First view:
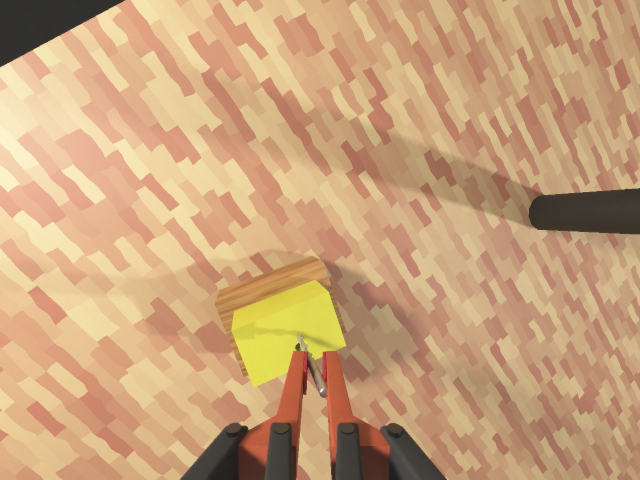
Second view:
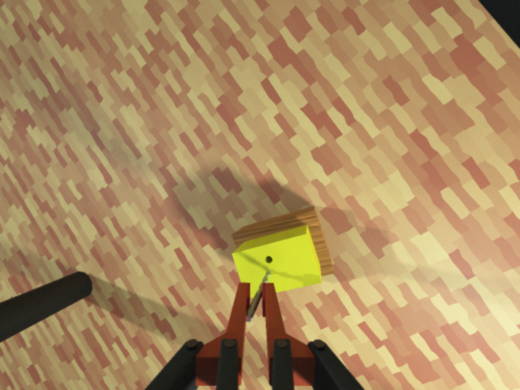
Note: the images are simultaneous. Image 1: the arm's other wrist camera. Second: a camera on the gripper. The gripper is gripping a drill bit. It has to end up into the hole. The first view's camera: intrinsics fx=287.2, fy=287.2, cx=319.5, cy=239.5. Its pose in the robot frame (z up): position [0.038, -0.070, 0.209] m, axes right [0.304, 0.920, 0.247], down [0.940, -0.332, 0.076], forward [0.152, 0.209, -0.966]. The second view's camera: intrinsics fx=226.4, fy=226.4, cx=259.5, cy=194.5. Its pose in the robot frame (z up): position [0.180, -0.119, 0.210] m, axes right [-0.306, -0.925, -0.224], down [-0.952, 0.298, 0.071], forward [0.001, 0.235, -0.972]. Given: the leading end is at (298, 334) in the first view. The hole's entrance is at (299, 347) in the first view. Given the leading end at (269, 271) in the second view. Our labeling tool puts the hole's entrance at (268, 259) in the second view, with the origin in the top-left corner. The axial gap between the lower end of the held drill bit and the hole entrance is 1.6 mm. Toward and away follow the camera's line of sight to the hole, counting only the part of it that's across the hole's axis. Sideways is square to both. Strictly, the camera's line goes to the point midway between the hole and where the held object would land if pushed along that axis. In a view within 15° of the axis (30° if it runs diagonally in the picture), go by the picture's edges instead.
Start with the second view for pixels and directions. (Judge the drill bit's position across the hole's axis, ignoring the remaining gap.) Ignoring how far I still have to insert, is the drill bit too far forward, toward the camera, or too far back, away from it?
It's too far back.
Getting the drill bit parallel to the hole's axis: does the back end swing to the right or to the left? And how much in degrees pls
0°
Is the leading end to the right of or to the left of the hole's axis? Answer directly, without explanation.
right
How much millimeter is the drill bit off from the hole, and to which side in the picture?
5 mm to the right
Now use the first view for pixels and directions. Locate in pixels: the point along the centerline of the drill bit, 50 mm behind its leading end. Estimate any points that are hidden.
(317, 376)
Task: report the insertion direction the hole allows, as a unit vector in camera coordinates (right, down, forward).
[-0.25, -0.08, 0.97]
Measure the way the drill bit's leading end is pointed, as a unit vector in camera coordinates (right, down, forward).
[-0.25, -0.08, 0.97]
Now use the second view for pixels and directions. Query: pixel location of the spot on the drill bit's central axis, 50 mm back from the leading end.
(254, 304)
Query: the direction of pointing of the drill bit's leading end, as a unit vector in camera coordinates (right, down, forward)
[0.22, -0.07, 0.97]
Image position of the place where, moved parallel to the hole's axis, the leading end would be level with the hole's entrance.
(269, 270)
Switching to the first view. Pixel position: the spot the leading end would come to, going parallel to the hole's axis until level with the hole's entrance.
(298, 333)
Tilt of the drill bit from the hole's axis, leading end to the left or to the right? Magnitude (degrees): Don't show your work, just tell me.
0°
